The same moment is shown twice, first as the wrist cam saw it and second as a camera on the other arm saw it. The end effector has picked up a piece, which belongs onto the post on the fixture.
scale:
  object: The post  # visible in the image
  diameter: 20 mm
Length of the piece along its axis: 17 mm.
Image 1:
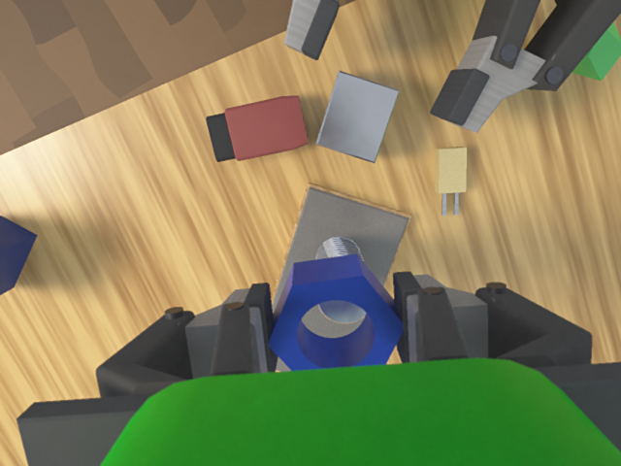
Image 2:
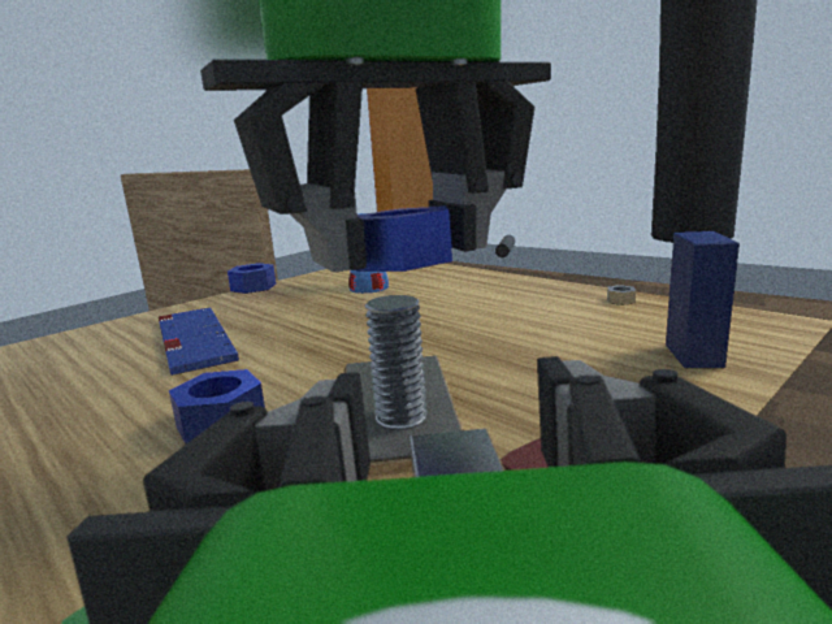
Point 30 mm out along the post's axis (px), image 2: (385, 216)
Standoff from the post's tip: 14 mm
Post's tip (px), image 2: (392, 301)
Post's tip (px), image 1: (345, 297)

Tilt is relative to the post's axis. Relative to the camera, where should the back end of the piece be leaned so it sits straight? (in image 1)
Toward the camera

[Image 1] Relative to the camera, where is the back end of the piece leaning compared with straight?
Away from the camera
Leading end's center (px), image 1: (332, 307)

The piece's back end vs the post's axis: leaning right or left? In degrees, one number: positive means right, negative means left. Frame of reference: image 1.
1

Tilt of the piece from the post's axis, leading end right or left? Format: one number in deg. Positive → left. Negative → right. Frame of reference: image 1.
1
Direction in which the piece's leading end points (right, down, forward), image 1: [0.01, -0.29, 0.96]
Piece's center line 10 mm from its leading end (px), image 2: (401, 233)
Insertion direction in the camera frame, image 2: [0.06, 0.95, 0.30]
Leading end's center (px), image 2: (404, 262)

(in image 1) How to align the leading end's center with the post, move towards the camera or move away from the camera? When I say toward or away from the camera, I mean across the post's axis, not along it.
Away

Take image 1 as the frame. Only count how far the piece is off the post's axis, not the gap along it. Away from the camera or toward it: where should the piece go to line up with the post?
Away from it
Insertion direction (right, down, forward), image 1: [0.03, -0.24, 0.97]
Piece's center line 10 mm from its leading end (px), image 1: (334, 323)
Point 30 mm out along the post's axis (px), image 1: (352, 340)
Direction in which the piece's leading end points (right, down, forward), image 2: [0.10, 0.96, 0.26]
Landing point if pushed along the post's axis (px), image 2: (407, 301)
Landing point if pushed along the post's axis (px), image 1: (331, 290)
